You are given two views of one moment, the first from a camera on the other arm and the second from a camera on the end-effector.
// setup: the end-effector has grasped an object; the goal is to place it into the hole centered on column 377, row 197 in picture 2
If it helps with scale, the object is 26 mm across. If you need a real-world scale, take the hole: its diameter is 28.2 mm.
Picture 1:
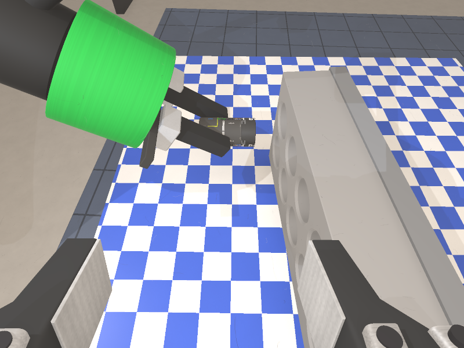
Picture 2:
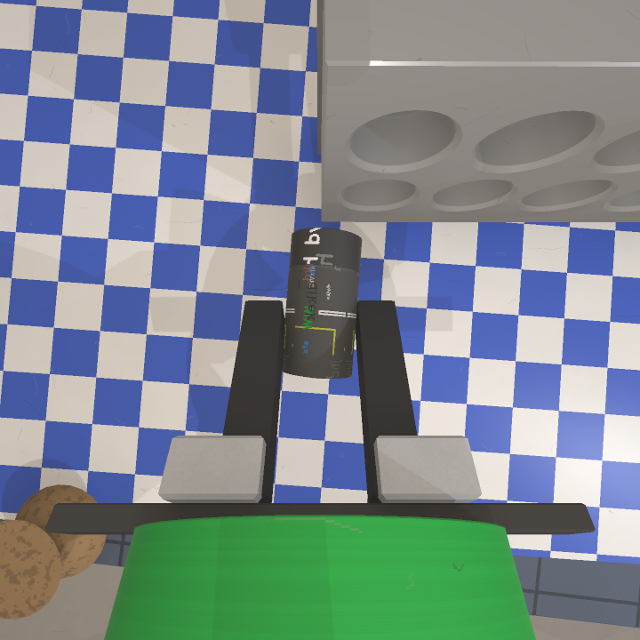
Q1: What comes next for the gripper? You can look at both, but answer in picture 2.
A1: Tilt the object's rear end 4 deg to the right, pivoting on its tip. Shift the object 19.2 mm to the right and 7.2 mm away from the viewer. Then guide it straight in.
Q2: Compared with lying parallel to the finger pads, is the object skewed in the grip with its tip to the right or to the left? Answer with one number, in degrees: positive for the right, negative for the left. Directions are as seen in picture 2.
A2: 4
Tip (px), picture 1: [254, 132]
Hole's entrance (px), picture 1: [275, 151]
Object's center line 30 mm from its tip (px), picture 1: [221, 132]
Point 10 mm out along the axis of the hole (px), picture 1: [264, 152]
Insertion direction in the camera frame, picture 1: [1.00, -0.05, 0.04]
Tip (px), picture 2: [326, 237]
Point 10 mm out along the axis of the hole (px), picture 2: [377, 223]
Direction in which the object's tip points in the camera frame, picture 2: [0.08, -1.00, 0.02]
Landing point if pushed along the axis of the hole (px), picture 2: [326, 191]
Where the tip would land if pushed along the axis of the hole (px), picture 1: [273, 131]
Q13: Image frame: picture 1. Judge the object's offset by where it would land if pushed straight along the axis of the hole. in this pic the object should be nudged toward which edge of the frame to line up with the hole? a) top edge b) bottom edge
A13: b
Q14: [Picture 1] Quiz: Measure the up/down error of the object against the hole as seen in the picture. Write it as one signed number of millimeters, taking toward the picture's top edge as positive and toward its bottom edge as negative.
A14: +18.0 mm
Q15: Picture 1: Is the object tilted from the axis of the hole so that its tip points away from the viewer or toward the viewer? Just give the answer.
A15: Toward
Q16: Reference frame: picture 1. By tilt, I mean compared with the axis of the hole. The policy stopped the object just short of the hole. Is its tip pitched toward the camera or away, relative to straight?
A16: Its tip is pitched toward the camera.
